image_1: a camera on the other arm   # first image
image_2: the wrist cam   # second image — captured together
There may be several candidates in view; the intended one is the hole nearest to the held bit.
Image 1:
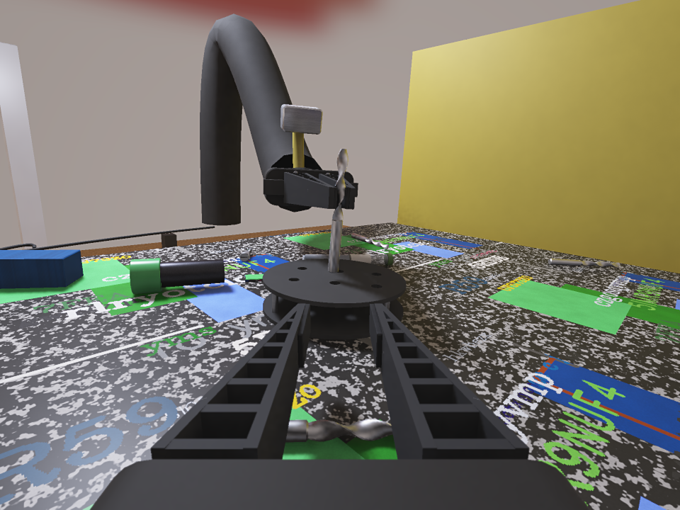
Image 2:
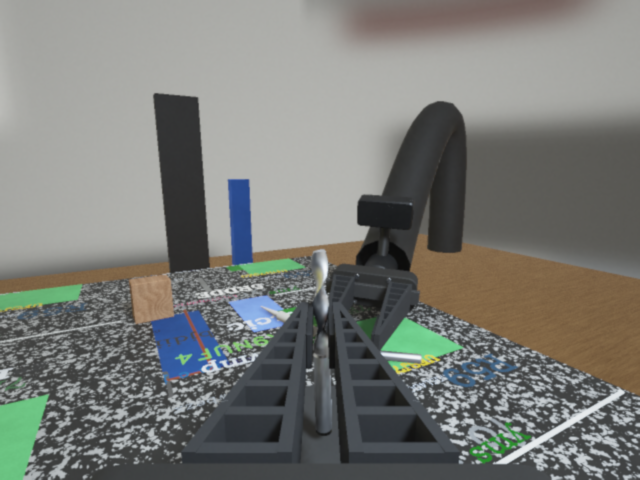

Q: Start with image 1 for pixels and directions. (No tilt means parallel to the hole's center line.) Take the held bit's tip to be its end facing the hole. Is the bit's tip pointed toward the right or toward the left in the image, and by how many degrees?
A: Toward the left, 2°

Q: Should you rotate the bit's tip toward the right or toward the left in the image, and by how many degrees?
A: Toward the right, 2°

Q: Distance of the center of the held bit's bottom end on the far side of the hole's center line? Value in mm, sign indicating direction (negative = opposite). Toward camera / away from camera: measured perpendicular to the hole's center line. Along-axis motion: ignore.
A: 7.1

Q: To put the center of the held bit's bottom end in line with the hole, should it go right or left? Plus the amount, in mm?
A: 1.8 mm right

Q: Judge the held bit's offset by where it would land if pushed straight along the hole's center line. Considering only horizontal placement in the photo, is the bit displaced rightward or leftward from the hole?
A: It's displaced leftward.

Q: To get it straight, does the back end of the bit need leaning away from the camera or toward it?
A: Away from the camera
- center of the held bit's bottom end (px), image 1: (333, 271)
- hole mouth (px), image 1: (334, 282)
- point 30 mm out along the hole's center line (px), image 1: (336, 245)
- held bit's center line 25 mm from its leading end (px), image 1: (335, 241)
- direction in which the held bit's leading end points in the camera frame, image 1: [-0.09, 0.96, 0.27]
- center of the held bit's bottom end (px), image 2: (323, 428)
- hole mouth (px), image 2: (323, 430)
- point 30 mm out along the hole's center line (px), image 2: (324, 381)
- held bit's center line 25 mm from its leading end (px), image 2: (322, 385)
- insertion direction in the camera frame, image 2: [0.00, 0.98, 0.22]
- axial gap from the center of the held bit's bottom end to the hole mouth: 6.8 mm
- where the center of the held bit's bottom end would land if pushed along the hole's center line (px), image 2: (323, 440)
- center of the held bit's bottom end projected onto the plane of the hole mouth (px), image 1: (332, 279)
